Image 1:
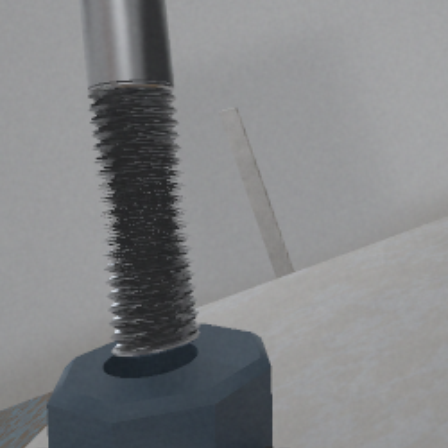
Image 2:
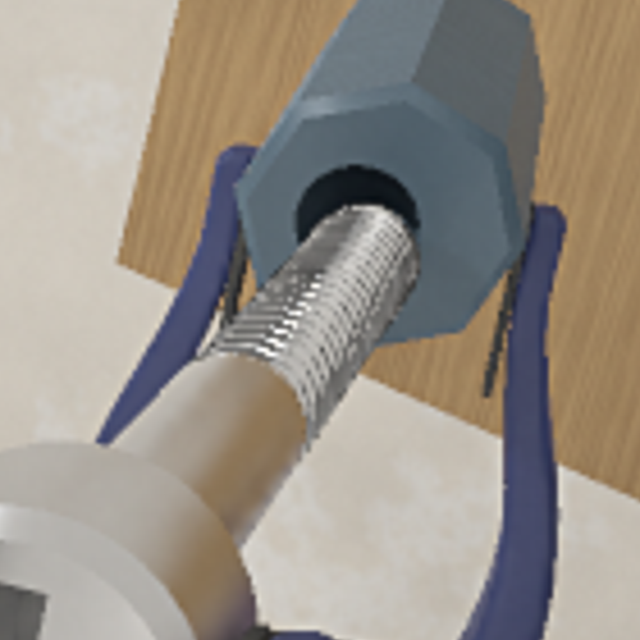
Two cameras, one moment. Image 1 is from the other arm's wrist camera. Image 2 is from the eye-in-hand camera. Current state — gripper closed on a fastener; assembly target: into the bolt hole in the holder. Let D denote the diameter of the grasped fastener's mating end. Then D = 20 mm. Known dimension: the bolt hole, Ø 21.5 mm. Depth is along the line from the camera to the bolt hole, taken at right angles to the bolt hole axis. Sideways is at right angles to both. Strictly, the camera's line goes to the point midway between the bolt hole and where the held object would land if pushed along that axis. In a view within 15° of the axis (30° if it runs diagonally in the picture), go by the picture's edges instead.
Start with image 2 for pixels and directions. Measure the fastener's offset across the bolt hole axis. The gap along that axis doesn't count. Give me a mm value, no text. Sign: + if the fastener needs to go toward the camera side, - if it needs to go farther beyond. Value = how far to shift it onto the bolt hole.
3.1
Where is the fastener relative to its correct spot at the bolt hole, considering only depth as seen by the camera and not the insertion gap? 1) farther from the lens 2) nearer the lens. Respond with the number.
1
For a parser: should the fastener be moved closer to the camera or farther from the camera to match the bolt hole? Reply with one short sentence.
It should be moved closer to the camera.
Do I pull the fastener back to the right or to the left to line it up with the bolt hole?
left
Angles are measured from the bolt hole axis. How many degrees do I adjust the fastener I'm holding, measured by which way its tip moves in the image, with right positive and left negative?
-8°
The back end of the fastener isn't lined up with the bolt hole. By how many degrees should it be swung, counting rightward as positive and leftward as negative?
+8°
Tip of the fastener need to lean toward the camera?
Yes
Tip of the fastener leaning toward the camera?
No
